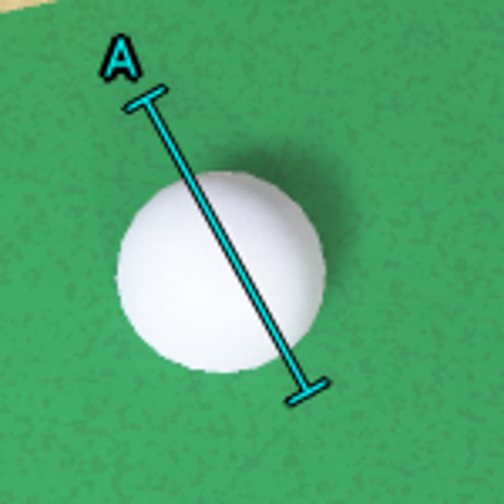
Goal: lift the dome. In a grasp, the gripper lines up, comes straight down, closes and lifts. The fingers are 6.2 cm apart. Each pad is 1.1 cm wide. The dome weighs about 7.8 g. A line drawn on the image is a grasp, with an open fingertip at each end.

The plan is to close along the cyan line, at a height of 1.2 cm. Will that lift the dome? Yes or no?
No
